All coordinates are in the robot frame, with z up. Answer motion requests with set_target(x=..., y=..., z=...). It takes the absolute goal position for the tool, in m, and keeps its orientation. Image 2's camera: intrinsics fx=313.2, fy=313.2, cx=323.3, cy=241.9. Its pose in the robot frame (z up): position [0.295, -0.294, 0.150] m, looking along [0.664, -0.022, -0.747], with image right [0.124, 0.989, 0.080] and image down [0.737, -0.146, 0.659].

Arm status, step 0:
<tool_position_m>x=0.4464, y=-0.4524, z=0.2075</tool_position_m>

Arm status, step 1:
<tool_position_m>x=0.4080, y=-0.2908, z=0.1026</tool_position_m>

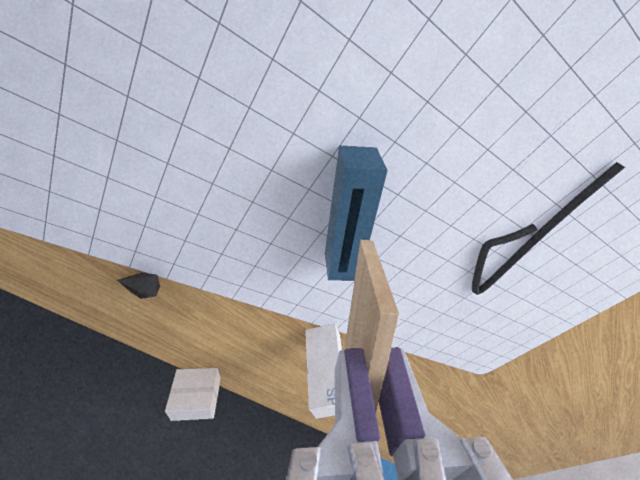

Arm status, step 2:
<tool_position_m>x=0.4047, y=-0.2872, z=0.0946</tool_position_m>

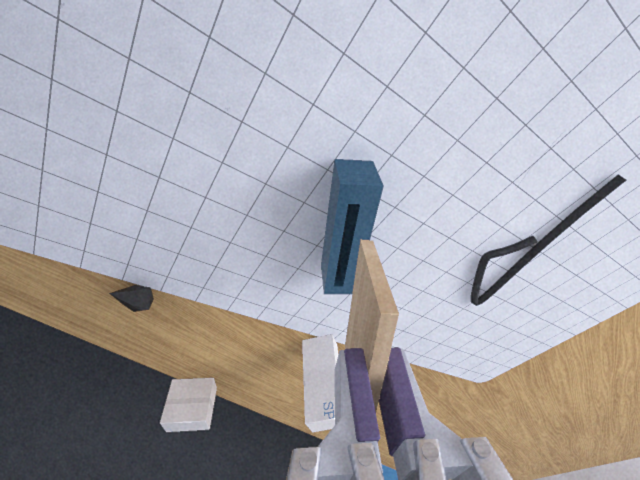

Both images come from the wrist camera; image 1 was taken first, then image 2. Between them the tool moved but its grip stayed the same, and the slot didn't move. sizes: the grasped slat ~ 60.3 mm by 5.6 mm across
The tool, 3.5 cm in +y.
set_target(x=0.4047, y=-0.2522, z=0.0946)
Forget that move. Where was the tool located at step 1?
x=0.4080, y=-0.2908, z=0.1026
